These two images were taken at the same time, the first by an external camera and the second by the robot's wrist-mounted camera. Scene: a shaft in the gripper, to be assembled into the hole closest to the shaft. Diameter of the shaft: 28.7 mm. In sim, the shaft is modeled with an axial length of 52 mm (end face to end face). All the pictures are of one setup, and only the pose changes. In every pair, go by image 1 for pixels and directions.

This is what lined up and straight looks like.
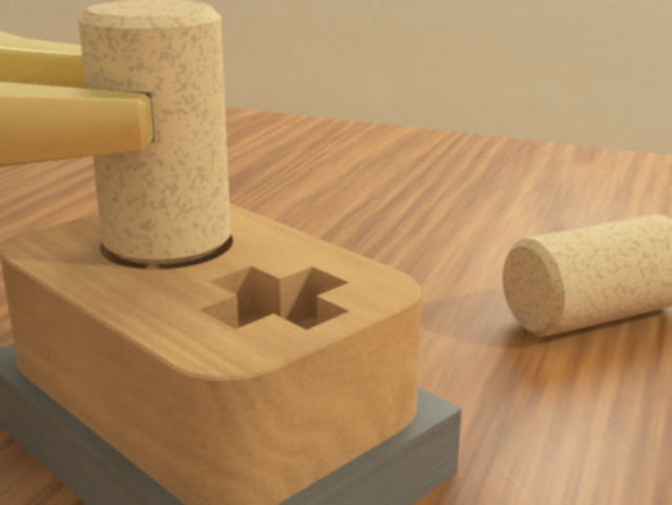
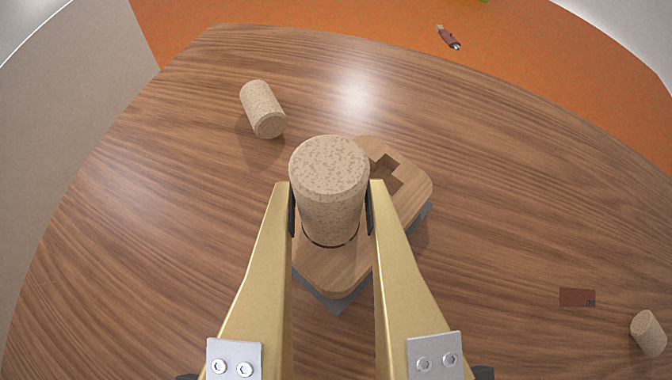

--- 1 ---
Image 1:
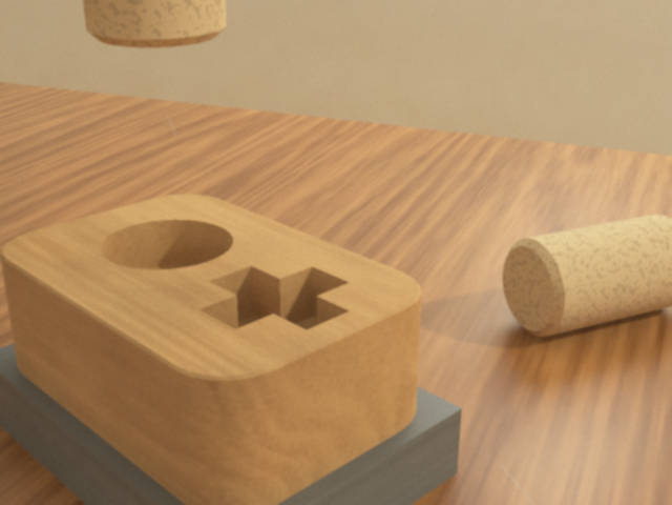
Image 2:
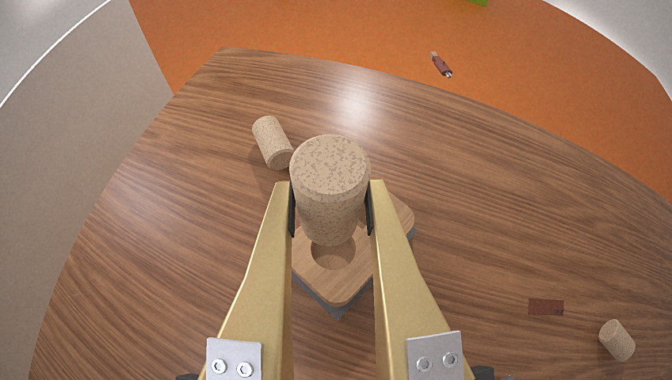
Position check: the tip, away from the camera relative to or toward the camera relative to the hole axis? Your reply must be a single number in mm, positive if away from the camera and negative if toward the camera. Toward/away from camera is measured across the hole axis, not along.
1.9
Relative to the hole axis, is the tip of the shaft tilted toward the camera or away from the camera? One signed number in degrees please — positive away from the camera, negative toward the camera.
1
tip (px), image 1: (157, 35)

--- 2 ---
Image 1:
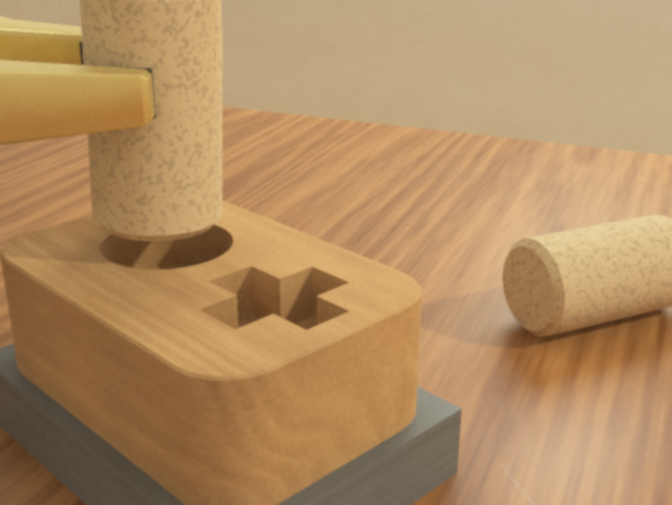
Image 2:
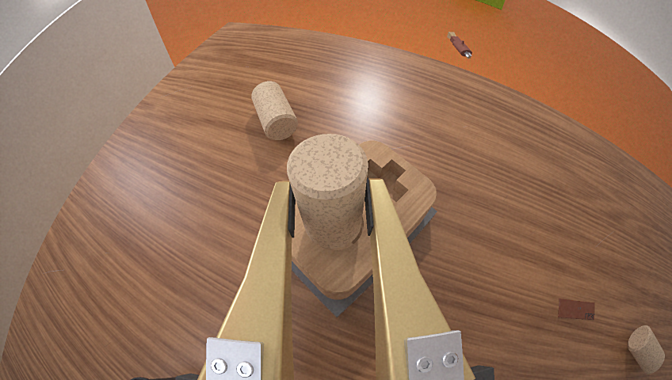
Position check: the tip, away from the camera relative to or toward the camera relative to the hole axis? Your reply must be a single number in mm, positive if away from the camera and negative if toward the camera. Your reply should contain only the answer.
1.4
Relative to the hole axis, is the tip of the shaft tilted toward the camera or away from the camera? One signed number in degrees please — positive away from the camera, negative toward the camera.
-1
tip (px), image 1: (158, 222)

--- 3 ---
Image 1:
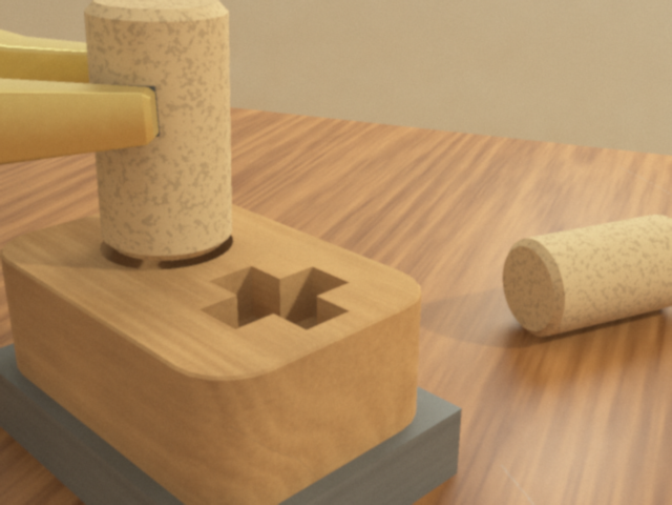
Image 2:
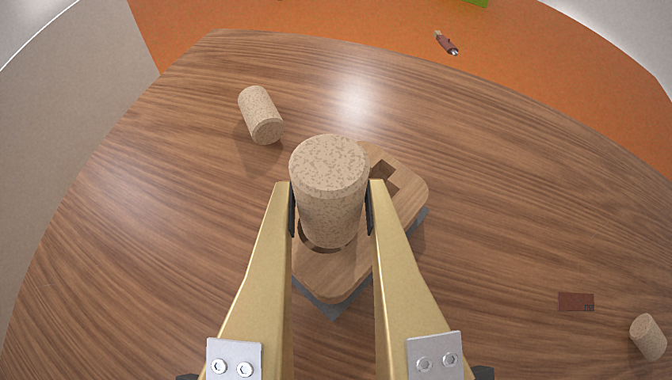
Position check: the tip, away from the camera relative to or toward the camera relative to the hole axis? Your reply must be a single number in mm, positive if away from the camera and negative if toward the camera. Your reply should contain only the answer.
-2.1
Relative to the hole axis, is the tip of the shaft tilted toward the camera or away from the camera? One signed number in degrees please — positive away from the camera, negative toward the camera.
1
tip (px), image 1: (167, 238)

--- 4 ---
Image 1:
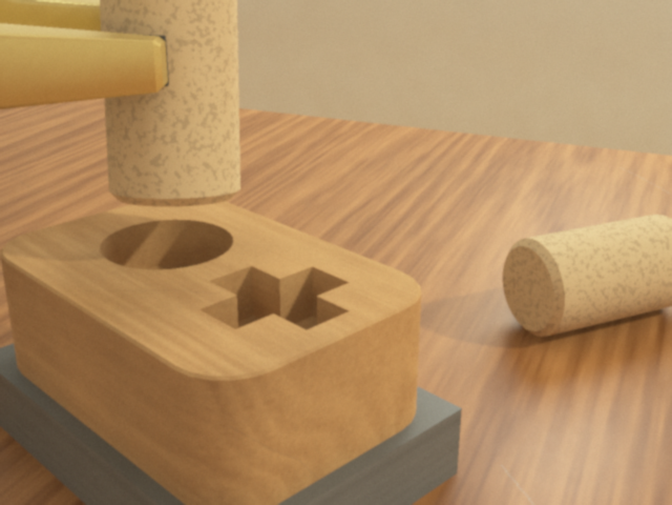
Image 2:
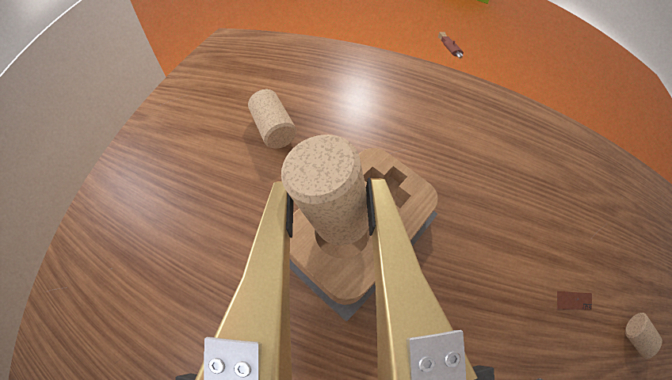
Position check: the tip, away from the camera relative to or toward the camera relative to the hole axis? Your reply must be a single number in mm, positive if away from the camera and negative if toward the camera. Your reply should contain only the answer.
-0.6
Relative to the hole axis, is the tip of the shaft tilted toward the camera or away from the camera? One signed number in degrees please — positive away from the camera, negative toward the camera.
-11
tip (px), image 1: (175, 198)
